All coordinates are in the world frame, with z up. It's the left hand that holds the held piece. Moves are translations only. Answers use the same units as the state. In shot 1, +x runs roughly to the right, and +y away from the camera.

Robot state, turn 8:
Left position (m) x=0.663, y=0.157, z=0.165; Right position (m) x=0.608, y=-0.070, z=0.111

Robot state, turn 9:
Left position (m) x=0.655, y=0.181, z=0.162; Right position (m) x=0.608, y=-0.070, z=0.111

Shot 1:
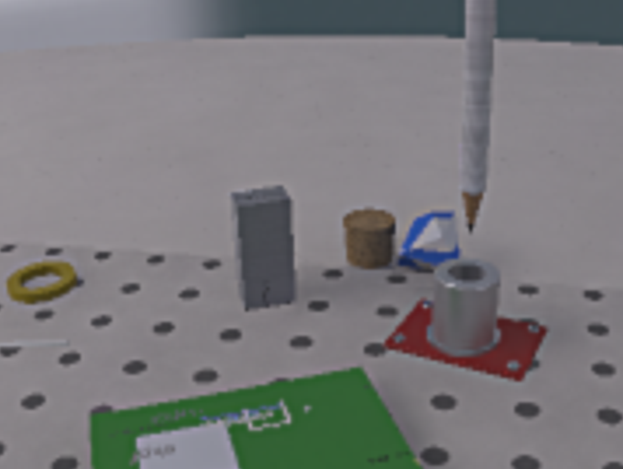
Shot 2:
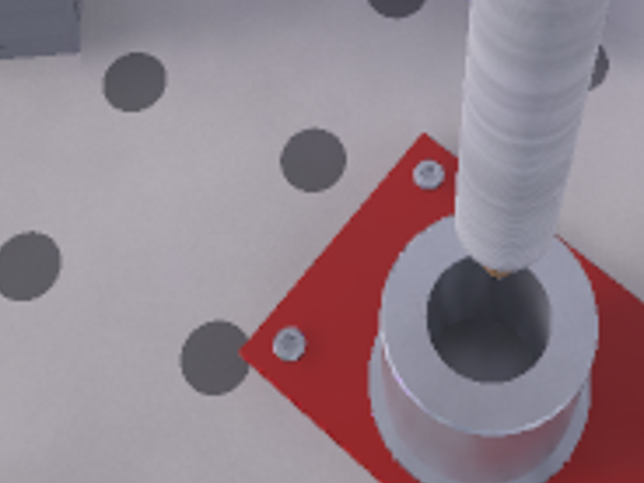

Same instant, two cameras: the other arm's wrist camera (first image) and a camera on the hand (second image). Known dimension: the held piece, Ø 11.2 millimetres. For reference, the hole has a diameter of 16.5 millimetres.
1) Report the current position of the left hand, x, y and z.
x=0.655, y=0.181, z=0.162
